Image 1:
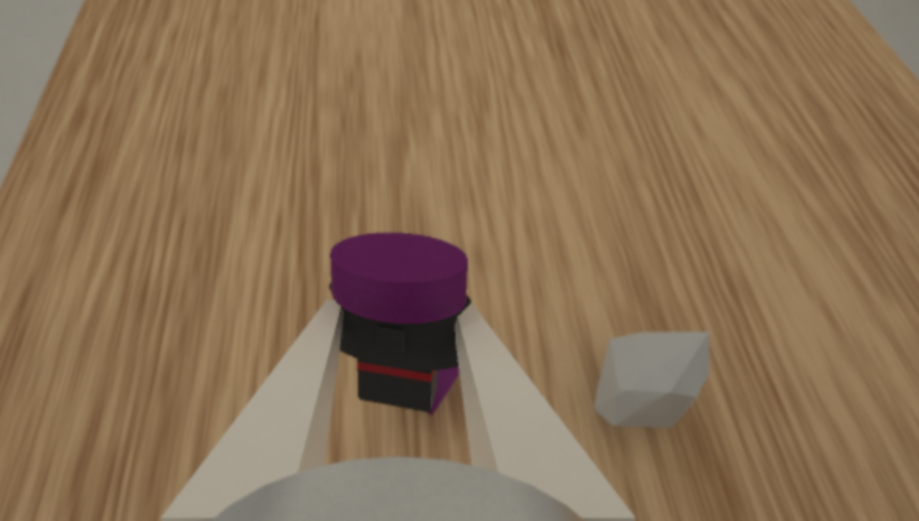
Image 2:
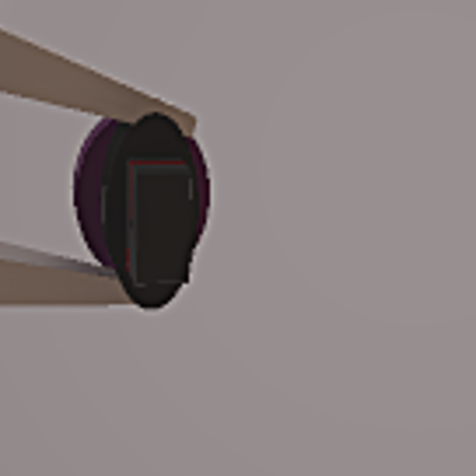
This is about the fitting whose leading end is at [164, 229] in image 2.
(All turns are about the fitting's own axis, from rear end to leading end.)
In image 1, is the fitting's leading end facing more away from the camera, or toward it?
away
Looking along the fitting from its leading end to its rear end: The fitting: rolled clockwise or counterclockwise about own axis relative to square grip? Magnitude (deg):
counterclockwise, 14°
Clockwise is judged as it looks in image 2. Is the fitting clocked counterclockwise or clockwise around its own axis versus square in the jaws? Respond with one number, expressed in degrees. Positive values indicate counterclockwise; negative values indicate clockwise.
14
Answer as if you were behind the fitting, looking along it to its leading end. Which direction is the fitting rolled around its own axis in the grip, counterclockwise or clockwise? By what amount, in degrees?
clockwise, 14°
